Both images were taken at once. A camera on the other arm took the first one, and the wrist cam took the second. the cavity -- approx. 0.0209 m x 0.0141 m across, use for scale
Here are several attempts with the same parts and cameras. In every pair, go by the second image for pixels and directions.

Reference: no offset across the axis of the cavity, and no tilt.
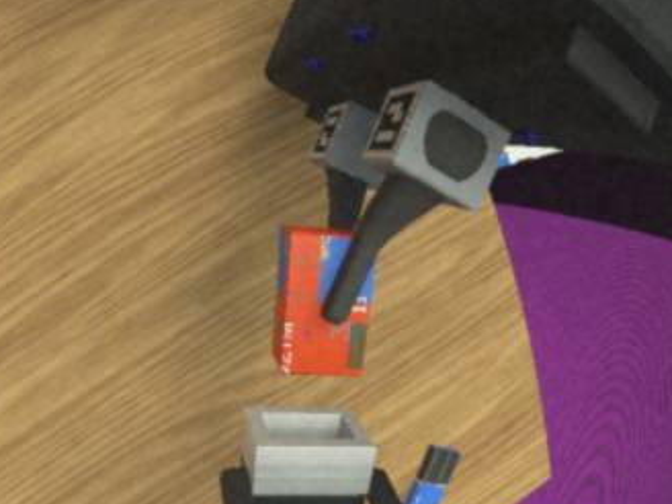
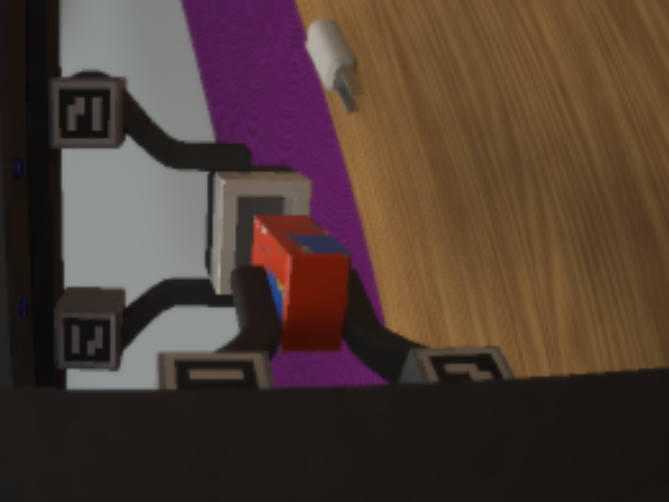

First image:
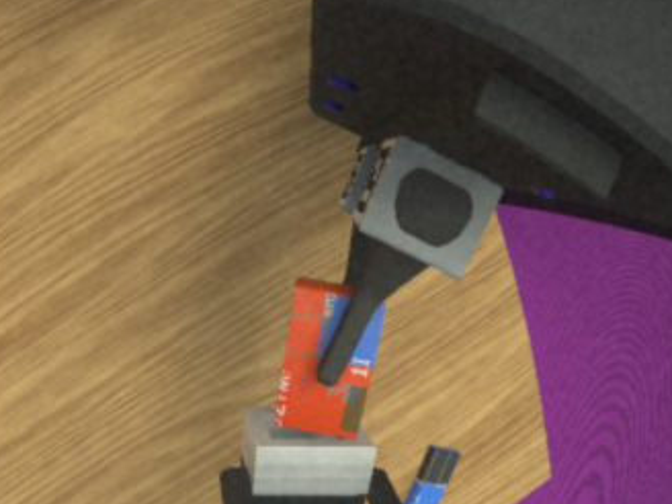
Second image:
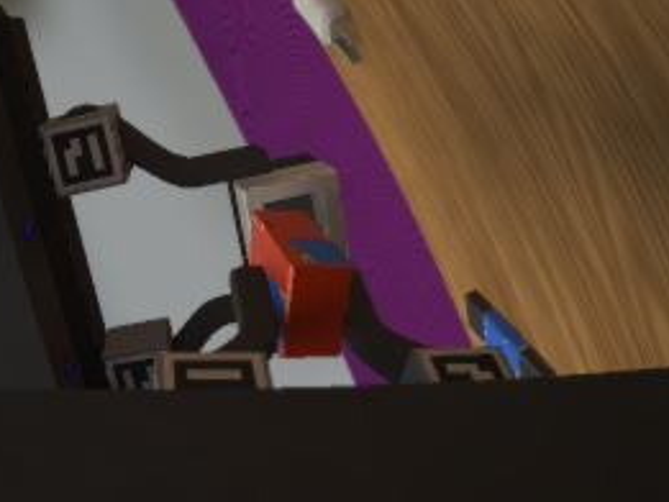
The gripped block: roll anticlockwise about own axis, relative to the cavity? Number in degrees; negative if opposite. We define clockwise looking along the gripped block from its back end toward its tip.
-14
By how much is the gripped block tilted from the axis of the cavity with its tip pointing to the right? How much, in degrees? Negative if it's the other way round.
-1

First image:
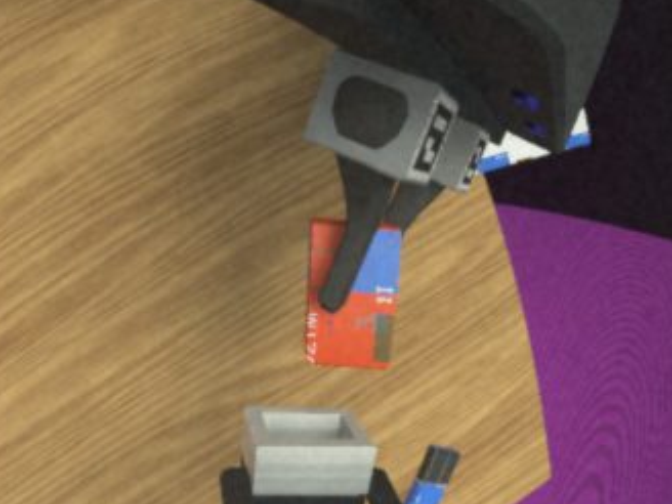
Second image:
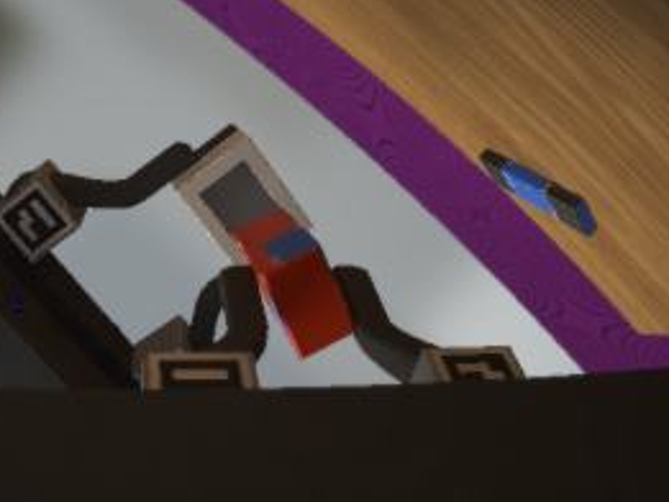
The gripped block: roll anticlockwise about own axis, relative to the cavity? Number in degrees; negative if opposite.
-11
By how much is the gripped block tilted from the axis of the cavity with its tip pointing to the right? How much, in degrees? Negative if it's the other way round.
0

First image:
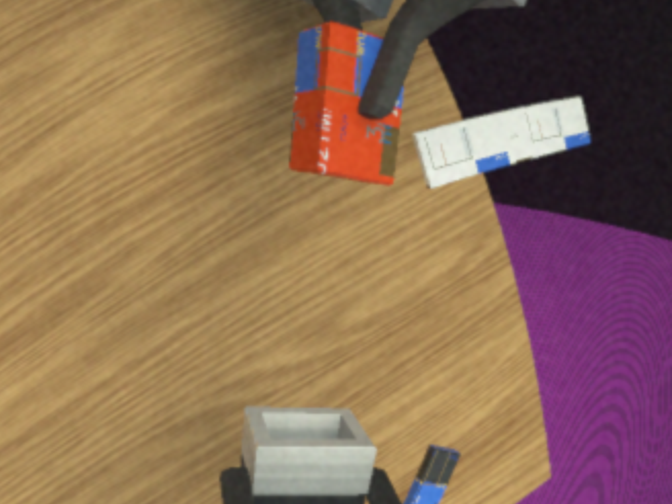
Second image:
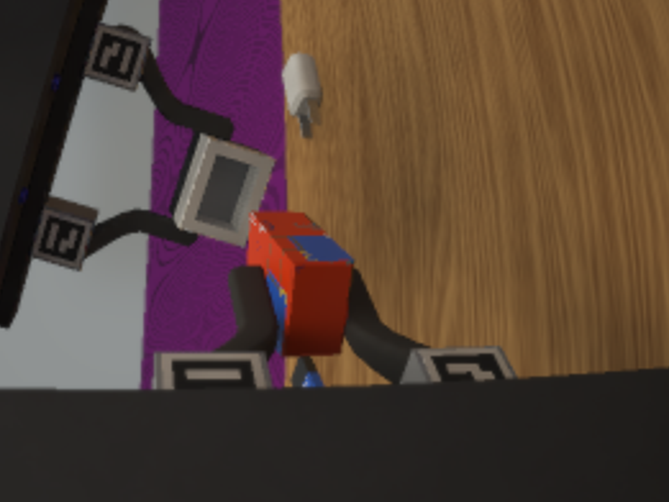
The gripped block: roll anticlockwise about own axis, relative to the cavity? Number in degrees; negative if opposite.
17
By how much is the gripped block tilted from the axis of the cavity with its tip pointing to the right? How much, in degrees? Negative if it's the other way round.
0

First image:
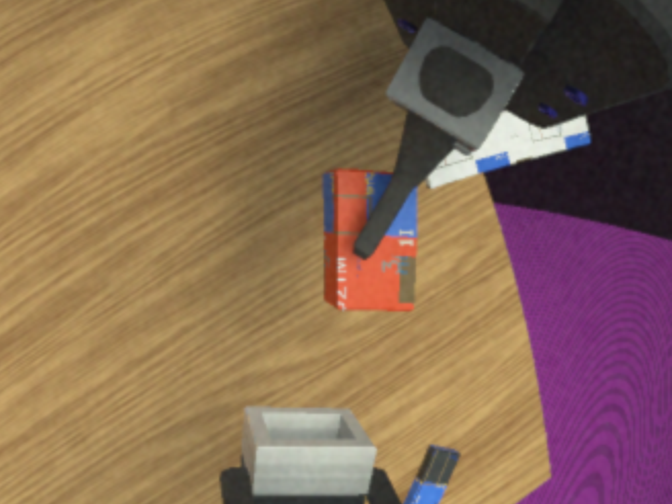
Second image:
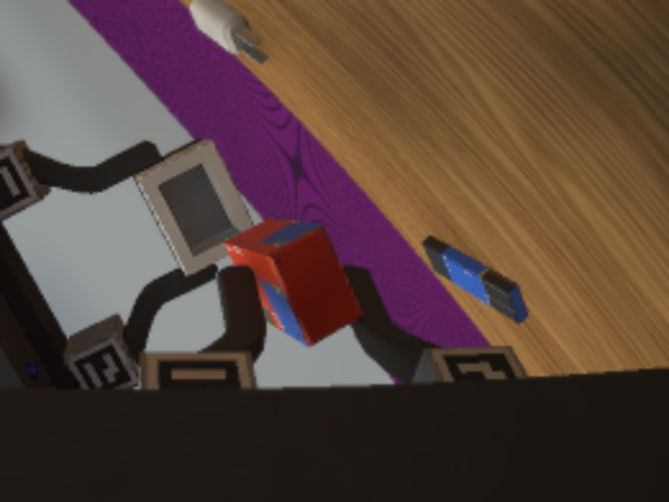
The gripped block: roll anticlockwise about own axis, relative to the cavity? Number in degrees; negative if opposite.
0
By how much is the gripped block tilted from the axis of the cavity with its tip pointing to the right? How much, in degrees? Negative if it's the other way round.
-3
